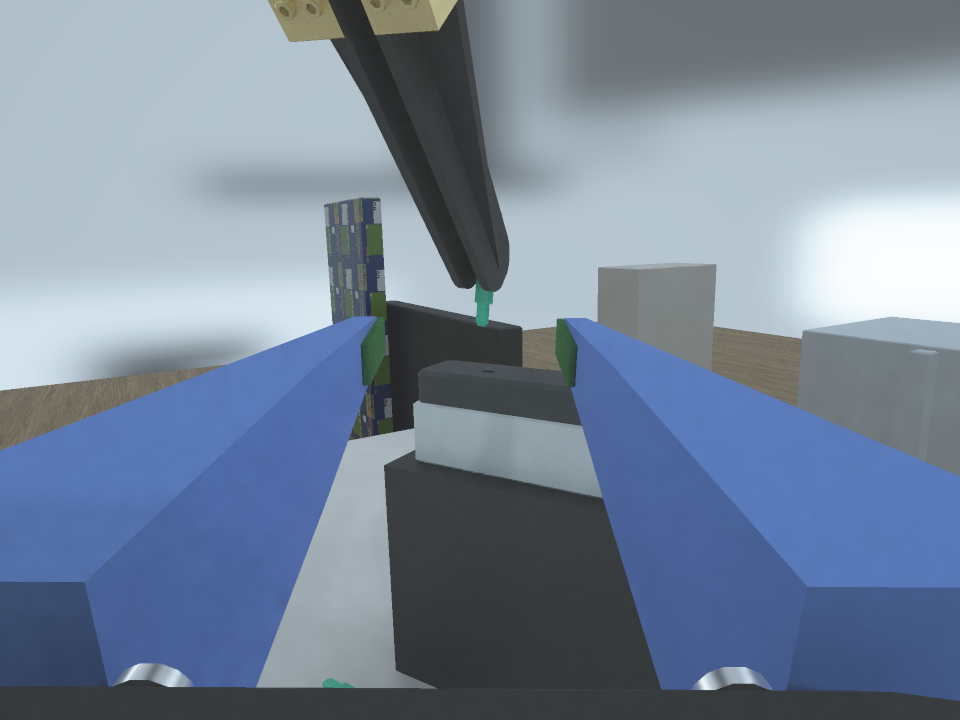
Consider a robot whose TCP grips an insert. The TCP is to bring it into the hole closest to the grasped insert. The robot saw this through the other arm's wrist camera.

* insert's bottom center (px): (481, 326)
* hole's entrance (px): (488, 371)
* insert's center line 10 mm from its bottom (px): (483, 300)
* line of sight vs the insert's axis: 83 degrees
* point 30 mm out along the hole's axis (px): (486, 296)
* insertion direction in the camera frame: [0.02, 0.98, 0.20]
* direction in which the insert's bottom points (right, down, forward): [-0.08, 0.98, 0.17]
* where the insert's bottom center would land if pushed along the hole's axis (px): (482, 373)
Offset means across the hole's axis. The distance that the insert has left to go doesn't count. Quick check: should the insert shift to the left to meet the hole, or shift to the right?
It should shift to the right.
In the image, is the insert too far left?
Yes
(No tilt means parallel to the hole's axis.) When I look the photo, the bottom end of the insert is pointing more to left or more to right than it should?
left
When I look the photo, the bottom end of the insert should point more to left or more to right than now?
right
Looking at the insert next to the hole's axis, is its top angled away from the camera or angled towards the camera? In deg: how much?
1 degree away
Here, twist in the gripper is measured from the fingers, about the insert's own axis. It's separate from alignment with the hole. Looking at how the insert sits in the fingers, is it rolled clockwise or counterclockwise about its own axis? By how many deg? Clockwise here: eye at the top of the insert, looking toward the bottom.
Hard to tell from this view: somewhere between 29 degrees clockwise and 4 degrees counterclockwise. I'd look again from closer, or from another side.
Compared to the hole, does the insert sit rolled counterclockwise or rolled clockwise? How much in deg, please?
Hard to tell from this view: somewhere between 28 degrees clockwise and 4 degrees counterclockwise. I'd look again from closer, or from another side.
